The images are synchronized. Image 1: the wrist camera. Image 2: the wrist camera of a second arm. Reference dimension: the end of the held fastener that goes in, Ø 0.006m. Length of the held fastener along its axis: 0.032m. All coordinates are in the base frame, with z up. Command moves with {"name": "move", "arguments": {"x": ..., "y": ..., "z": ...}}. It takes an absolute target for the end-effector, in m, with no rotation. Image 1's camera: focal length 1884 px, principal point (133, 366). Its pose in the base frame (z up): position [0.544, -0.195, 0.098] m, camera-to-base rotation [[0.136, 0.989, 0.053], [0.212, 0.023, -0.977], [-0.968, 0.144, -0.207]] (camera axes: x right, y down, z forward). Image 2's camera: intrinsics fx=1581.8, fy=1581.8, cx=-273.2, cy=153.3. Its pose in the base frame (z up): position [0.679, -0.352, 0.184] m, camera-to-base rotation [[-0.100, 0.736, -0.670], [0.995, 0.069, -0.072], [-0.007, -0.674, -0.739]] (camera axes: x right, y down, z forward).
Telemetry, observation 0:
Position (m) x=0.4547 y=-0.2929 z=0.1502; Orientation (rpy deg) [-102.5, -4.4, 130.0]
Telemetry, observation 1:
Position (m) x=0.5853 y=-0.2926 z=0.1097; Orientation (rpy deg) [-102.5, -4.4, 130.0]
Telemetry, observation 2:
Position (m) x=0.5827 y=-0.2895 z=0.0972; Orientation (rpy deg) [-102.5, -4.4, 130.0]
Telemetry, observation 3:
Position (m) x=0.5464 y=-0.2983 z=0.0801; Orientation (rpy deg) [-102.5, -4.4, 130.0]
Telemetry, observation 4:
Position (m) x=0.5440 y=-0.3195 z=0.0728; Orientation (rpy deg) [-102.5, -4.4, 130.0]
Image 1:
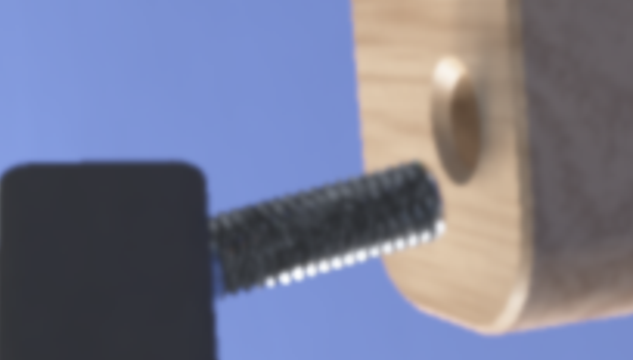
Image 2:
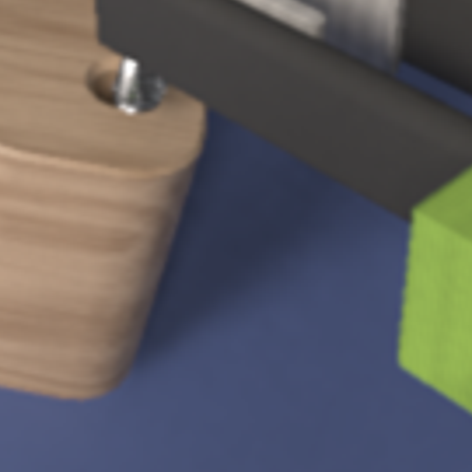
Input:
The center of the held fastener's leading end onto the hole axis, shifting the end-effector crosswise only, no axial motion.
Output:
{"name": "move", "arguments": {"x": 0.5390, "y": -0.3204, "z": 0.0728}}
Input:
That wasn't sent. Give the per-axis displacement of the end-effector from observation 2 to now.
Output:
x=-0.0387 y=-0.0300 z=-0.0244
